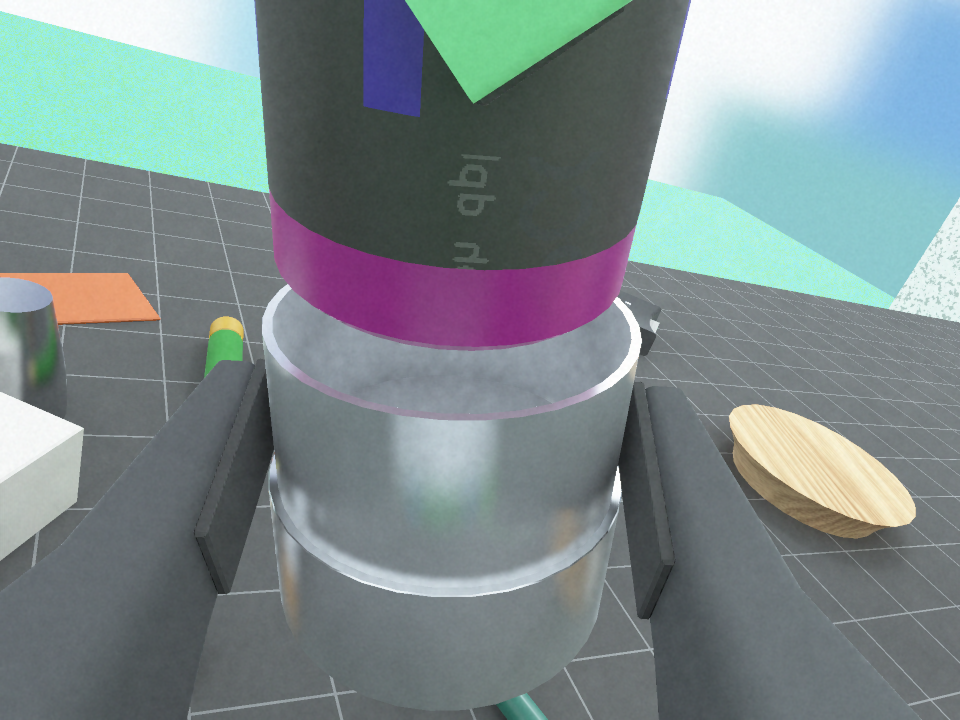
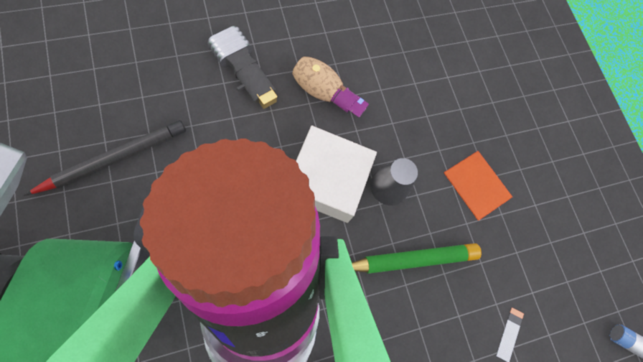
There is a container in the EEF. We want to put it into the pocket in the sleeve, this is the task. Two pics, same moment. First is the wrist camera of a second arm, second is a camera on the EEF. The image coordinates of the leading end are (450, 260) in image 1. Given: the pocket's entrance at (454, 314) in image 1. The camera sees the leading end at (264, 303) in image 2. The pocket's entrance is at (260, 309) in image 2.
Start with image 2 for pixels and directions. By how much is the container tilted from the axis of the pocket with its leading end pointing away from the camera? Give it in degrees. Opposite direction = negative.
1.4

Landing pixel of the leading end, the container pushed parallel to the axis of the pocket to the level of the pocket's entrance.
(264, 308)

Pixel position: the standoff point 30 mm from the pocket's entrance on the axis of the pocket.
(260, 288)

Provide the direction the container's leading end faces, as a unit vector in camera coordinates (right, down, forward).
[-0.01, 0.52, 0.86]

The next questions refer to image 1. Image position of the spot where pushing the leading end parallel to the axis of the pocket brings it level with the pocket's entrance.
(448, 309)

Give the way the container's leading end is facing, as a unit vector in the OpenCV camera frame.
[-0.09, 0.81, 0.58]

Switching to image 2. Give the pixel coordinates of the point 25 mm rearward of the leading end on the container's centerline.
(257, 286)

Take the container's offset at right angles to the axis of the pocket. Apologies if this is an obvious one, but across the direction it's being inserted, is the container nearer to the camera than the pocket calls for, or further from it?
further

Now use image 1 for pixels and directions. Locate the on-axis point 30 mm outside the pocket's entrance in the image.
(463, 108)

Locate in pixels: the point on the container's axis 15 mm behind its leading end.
(458, 161)

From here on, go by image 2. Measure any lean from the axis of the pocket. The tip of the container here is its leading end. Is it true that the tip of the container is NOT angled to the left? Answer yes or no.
yes

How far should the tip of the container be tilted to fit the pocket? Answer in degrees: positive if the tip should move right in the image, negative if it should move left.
-6.0°

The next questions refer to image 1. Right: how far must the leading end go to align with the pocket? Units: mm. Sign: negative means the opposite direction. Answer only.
1

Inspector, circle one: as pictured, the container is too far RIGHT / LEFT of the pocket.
Left

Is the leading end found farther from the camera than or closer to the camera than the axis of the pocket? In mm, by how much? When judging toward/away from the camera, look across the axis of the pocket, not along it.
2 mm farther
